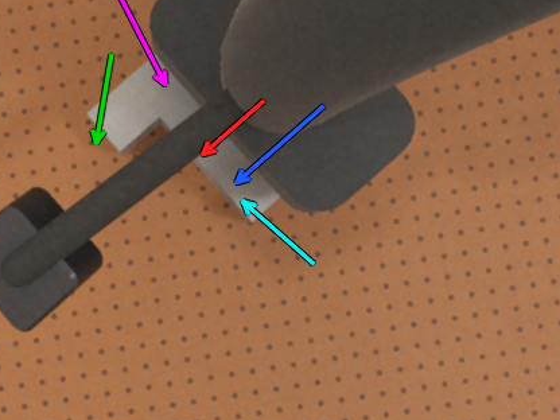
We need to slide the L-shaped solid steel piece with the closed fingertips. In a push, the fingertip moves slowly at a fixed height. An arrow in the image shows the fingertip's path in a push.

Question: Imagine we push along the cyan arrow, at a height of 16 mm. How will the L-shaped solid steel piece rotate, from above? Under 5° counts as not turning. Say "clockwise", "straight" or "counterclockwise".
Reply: straight
